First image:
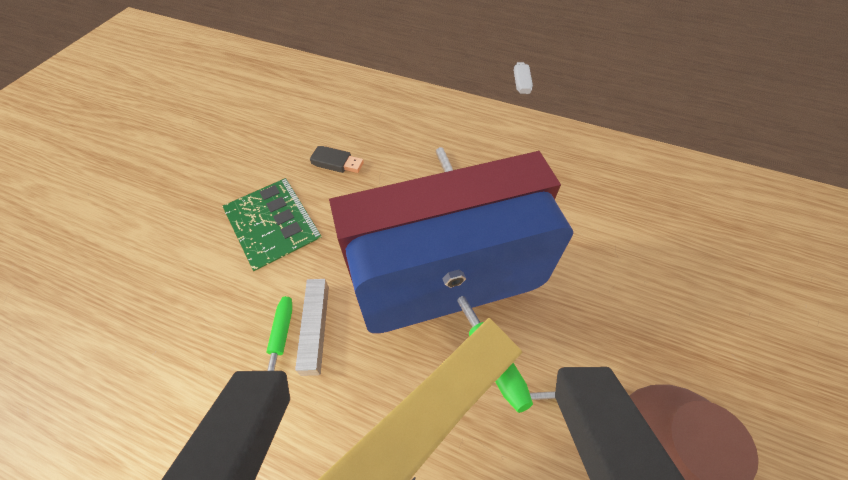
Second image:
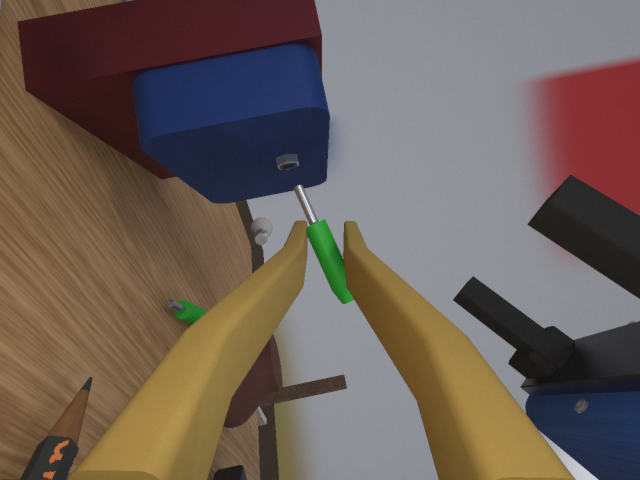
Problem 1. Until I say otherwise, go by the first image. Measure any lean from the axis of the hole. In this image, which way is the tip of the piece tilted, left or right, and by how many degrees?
Left, 8.2 degrees

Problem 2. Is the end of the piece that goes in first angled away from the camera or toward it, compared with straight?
away

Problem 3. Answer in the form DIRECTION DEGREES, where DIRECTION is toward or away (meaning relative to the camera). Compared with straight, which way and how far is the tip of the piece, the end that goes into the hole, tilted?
away 11.6

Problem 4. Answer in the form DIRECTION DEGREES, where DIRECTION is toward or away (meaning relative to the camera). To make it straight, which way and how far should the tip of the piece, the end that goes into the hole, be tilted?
toward 11.6

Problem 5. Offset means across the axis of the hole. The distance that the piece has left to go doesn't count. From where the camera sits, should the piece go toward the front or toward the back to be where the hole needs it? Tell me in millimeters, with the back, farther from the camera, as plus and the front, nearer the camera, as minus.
+2 mm

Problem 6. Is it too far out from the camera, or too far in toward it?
Too far in toward the camera, 2 mm.
